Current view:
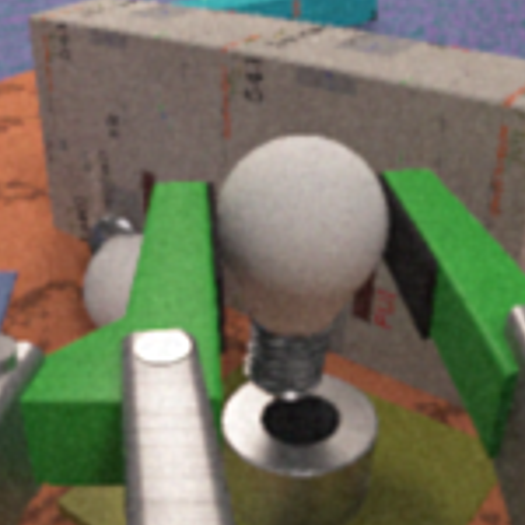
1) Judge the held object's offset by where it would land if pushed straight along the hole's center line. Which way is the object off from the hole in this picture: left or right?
left
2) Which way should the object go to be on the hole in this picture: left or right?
right
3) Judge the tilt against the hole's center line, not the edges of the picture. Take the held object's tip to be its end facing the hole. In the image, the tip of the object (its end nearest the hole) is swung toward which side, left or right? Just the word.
left
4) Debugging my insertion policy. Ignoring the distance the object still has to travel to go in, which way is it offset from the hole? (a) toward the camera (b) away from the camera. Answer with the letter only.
b
